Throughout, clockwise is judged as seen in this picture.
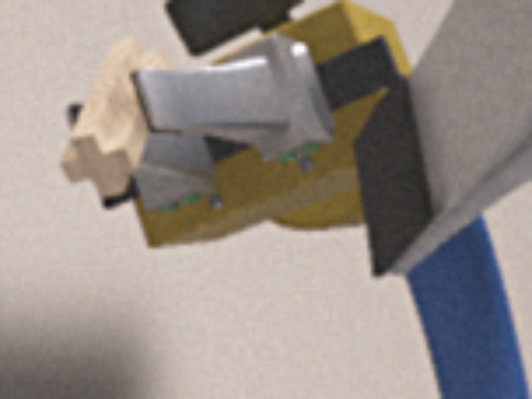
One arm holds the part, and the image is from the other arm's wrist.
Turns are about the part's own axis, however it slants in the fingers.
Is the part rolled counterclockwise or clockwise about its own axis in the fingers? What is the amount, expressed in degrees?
Clockwise, 12°
